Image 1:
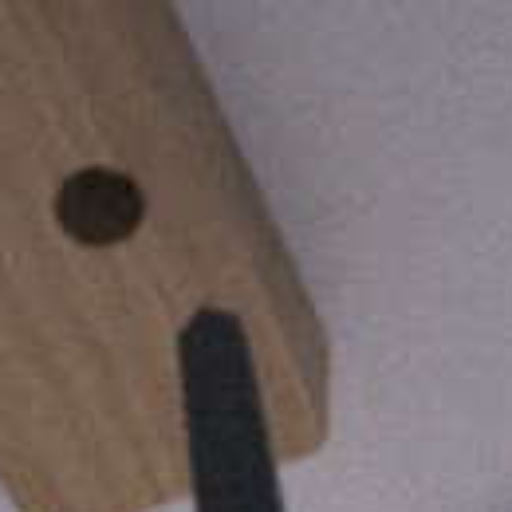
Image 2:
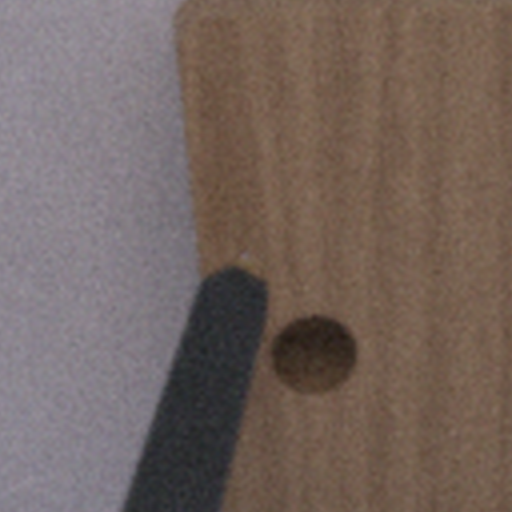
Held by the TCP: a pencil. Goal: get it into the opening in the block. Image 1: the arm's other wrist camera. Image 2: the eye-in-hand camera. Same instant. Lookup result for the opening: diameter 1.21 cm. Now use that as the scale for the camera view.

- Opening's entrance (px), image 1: [99, 207]
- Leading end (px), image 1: [206, 299]
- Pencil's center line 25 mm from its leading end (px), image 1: [218, 374]
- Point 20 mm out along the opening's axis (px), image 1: [75, 272]
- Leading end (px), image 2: [246, 257]
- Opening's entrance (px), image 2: [314, 355]
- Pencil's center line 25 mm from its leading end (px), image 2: [224, 331]
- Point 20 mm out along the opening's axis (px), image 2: [330, 413]
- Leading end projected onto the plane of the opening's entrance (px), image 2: [244, 247]
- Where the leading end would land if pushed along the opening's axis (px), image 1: [209, 285]

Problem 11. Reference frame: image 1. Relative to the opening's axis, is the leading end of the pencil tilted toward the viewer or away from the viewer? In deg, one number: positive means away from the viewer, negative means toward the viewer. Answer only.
7.4

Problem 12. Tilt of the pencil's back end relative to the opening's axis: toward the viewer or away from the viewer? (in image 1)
Toward

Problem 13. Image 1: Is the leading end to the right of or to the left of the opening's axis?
Right

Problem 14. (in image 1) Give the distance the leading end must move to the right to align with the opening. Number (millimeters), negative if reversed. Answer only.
-16.8

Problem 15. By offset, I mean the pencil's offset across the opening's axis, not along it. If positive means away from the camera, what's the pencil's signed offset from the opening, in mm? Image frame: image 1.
+7.9 mm

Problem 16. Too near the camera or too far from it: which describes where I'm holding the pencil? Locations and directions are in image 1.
Too far from it.

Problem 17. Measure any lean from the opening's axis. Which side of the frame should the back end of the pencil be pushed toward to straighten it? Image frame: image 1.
Left
